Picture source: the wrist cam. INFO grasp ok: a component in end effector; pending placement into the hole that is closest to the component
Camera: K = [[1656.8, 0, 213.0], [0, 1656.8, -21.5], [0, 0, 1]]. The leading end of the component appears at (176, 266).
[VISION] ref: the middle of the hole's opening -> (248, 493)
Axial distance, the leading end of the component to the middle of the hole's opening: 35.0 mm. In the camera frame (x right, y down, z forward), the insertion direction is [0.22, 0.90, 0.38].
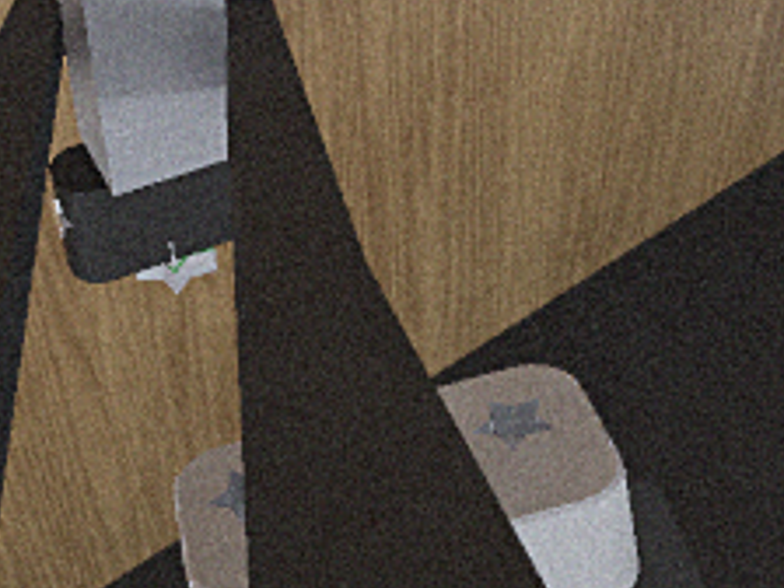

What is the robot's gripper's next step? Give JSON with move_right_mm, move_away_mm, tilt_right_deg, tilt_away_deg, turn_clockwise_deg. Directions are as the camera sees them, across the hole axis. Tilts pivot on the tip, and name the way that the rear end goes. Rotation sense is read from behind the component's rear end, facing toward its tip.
{"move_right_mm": 1.3, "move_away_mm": 0.1, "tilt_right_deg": -6, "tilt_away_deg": 10, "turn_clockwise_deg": 13}
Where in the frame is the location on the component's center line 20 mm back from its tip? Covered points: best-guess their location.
(157, 132)
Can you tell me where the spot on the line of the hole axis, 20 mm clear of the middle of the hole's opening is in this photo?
(214, 365)
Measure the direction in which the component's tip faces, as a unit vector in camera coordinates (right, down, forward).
[0.09, 0.84, 0.53]
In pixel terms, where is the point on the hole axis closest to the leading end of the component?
(186, 263)
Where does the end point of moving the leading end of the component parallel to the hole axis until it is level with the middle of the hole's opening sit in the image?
(239, 497)
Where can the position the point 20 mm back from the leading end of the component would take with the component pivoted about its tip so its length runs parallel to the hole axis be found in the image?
(136, 120)
